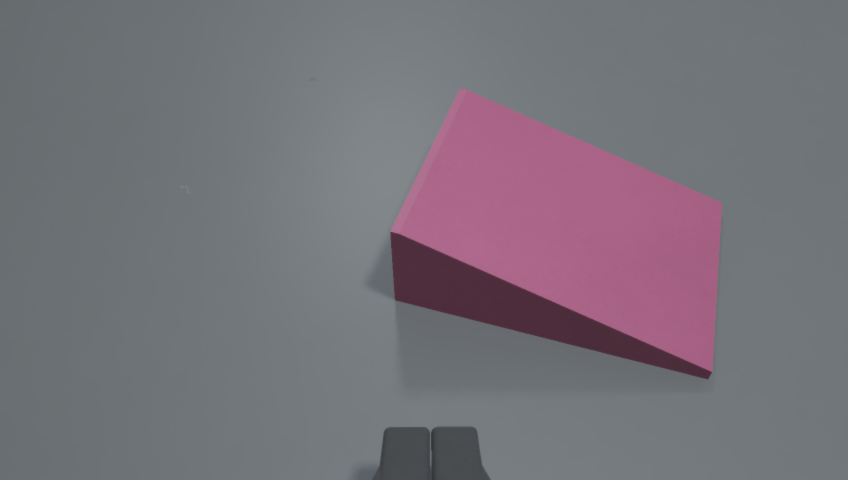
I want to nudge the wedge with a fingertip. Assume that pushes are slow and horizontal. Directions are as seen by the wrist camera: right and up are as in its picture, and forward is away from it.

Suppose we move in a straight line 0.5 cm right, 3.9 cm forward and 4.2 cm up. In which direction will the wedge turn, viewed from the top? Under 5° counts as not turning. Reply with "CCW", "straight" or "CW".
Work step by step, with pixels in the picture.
The push goes from [430, 479] to [449, 238].
In the picture, it goes mostly up.
The center of mass is at [532, 222]. Projected to the push's height, it's at [534, 206].
The push's line passes left of the center of mass.
Pushing up, left of the center of mass, turns it clockwise.
Answer: CW

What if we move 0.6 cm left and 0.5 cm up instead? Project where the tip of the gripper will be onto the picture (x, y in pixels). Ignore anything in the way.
[398, 453]

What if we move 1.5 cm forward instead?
[430, 454]

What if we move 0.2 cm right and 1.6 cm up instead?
[442, 387]
